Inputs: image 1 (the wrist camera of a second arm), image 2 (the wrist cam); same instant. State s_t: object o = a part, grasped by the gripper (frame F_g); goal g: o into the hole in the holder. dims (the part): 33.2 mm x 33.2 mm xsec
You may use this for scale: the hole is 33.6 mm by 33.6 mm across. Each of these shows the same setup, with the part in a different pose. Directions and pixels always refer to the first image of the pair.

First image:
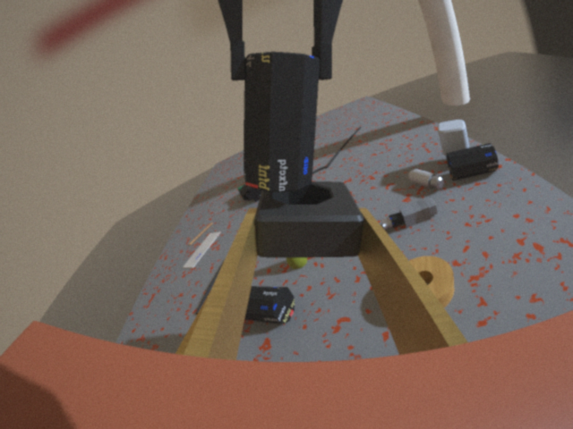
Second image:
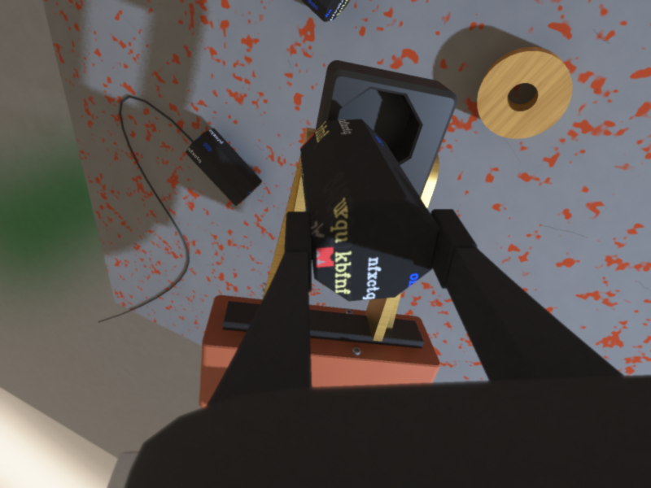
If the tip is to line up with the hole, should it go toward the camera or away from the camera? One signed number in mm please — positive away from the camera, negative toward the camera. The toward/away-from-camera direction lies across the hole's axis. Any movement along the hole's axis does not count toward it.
9.7

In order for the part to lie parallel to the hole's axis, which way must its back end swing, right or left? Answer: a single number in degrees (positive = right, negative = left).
-3
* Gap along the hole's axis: 9.8 mm

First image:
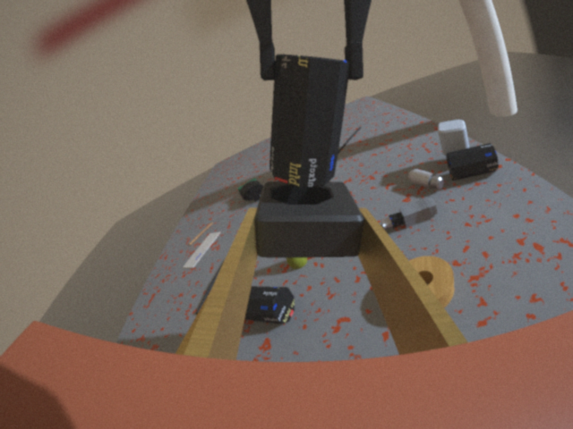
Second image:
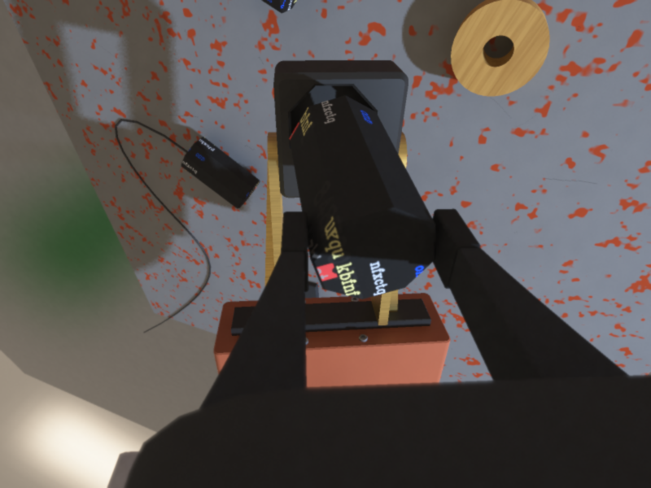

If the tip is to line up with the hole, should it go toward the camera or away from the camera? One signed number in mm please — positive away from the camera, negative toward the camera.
-0.1

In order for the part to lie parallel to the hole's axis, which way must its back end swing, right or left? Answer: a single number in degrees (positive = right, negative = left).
-5
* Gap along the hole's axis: 10.8 mm

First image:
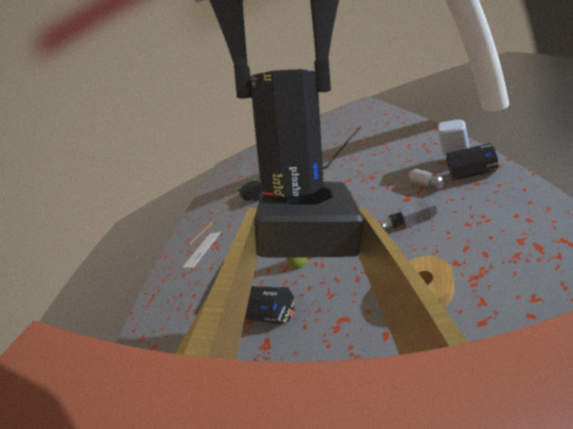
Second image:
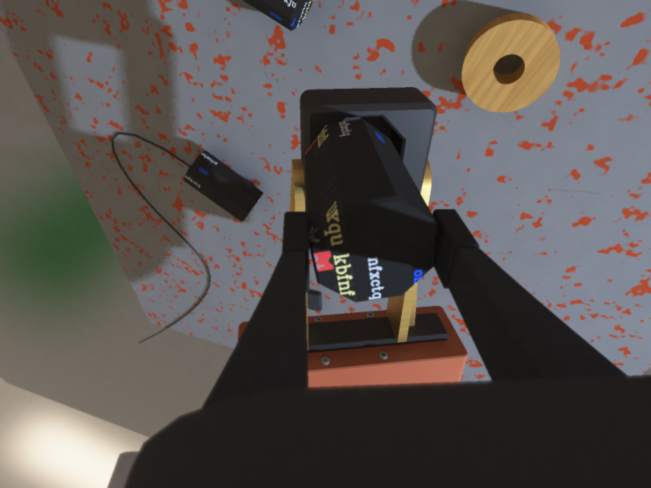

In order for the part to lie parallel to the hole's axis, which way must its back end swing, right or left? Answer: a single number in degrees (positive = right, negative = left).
4
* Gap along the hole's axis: 2.3 mm

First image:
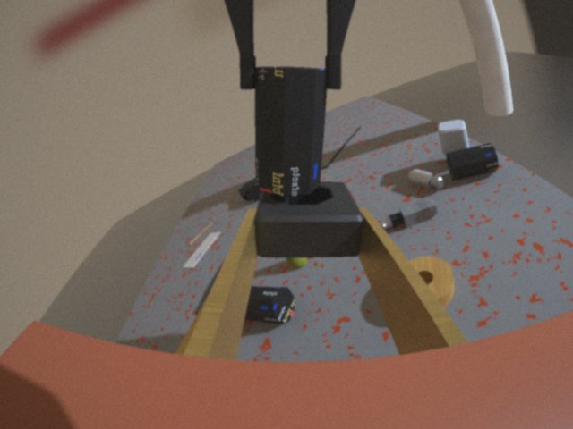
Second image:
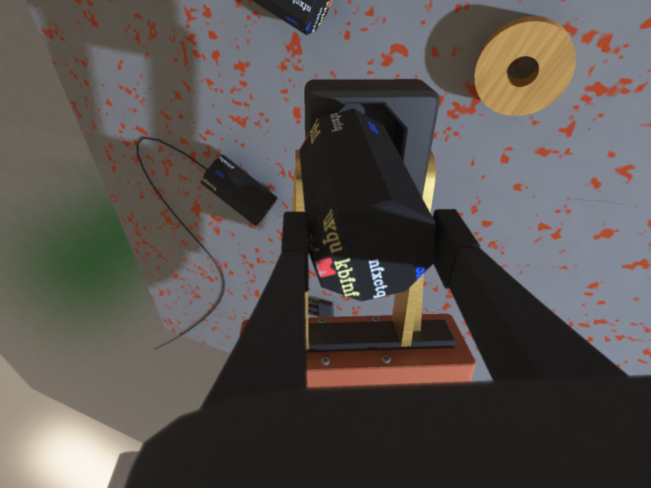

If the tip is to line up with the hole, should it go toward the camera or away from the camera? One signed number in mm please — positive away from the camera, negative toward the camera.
0.4

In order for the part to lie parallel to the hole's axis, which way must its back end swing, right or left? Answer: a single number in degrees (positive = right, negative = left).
-2
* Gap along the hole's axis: 5.1 mm

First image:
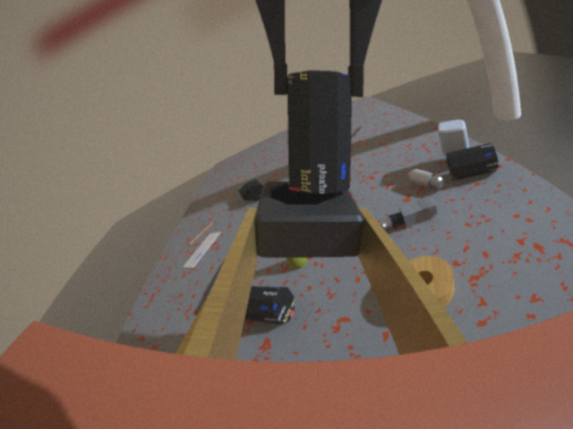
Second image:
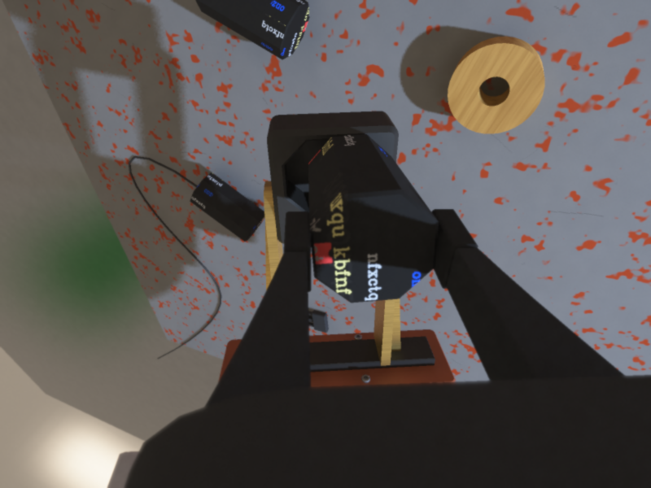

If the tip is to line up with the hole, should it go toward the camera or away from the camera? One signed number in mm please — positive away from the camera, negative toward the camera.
-3.2

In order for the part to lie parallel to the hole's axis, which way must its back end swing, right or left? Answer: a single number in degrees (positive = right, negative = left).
1
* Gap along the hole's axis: 2.0 mm

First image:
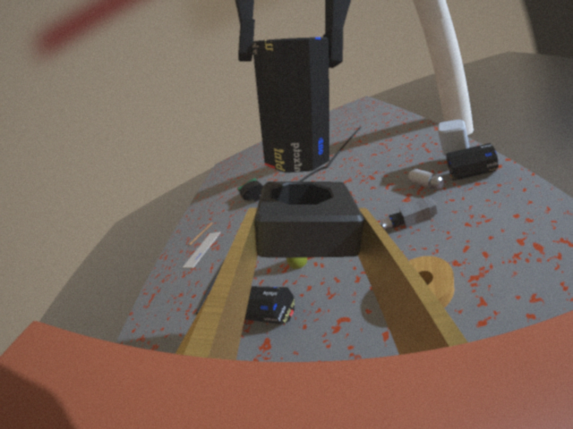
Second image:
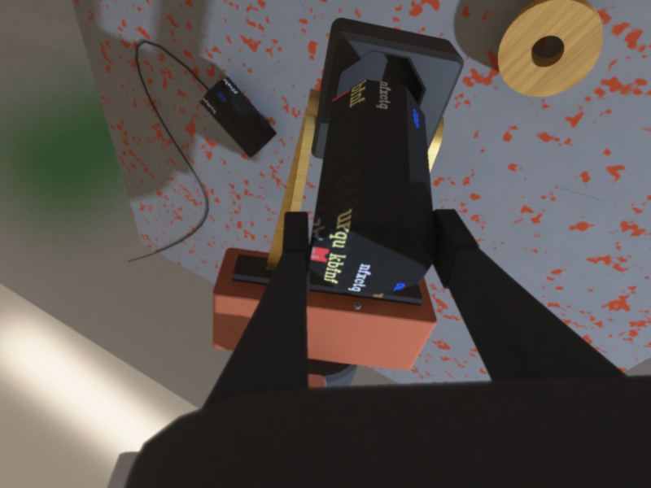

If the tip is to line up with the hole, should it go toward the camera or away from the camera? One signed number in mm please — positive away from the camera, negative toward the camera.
1.2

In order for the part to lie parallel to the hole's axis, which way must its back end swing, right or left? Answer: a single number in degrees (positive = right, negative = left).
3
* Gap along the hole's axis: 19.6 mm
